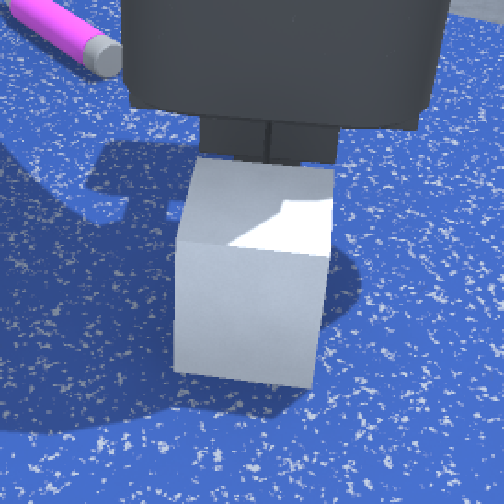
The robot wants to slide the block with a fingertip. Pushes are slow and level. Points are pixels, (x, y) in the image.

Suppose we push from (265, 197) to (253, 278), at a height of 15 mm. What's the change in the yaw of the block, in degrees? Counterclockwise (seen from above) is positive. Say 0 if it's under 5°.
0
